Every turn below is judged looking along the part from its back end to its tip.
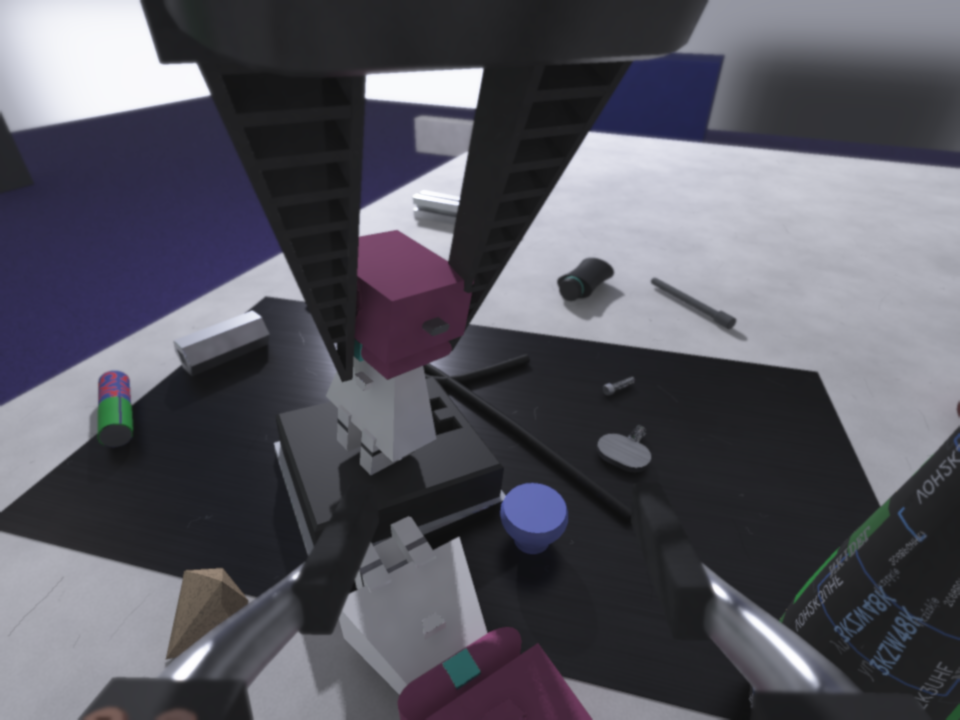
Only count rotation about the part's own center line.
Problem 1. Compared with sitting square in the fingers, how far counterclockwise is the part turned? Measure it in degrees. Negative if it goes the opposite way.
+16
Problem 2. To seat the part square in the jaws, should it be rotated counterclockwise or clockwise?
clockwise
